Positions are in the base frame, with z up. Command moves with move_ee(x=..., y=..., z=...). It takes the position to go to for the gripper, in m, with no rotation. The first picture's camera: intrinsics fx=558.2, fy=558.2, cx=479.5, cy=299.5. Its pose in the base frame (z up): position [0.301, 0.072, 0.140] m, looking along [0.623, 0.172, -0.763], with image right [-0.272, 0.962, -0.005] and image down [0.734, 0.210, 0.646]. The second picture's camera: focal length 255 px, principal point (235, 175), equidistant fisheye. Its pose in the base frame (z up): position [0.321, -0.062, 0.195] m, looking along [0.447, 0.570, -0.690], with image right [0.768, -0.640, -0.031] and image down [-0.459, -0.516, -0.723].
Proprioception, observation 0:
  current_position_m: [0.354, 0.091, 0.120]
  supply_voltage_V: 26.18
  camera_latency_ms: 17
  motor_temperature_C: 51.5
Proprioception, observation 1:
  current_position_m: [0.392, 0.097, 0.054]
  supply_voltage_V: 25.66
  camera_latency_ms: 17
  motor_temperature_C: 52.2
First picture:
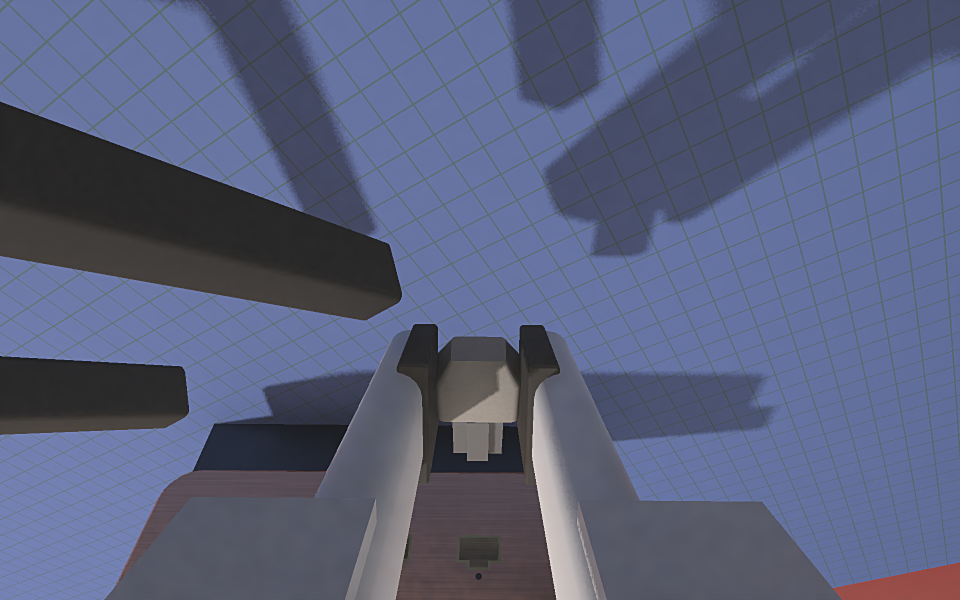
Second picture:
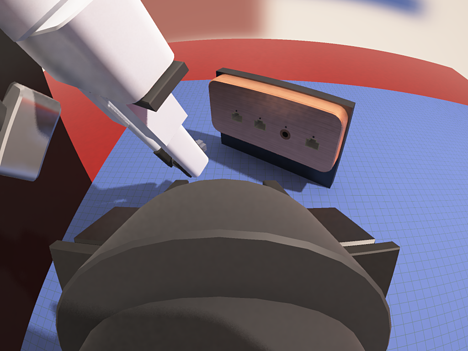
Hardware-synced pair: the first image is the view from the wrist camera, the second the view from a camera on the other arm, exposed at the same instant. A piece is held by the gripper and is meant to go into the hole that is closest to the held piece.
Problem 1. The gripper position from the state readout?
[0.392, 0.097, 0.054]
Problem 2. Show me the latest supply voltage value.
25.66 V
